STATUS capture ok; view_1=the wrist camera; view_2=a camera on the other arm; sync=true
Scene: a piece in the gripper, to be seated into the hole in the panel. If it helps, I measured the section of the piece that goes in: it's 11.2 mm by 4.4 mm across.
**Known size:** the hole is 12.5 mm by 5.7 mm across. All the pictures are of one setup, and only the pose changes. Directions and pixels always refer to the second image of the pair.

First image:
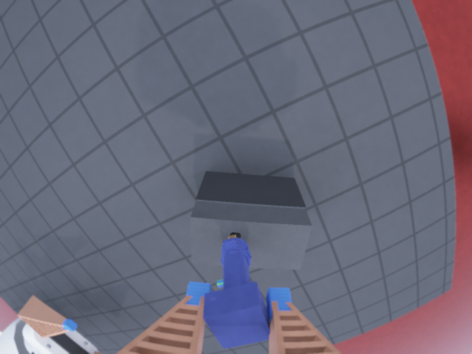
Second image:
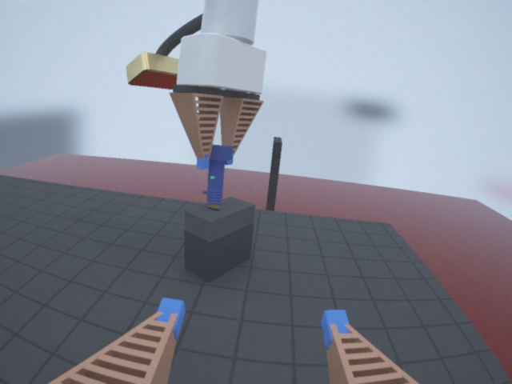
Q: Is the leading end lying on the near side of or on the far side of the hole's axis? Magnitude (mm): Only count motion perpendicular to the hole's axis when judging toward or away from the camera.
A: far side, 0.1 mm
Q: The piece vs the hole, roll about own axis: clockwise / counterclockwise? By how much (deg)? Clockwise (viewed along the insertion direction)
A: counterclockwise, 21°
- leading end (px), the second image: [214, 207]
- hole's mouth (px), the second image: [214, 208]
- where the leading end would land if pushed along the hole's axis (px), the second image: [213, 208]

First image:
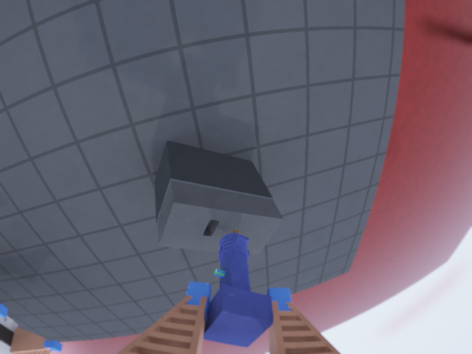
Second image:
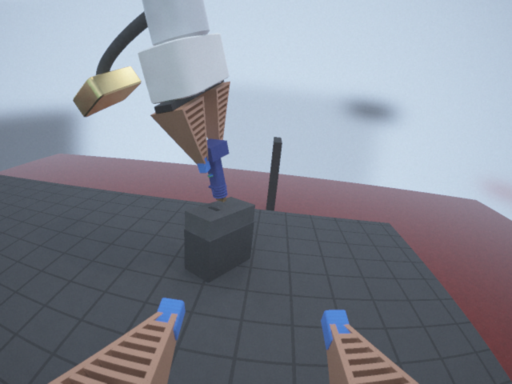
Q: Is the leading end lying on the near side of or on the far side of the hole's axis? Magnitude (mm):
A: far side, 9.1 mm
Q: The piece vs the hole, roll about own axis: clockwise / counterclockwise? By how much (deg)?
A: clockwise, 2°
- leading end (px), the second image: [221, 200]
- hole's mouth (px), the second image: [214, 208]
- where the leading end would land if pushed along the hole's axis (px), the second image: [220, 205]
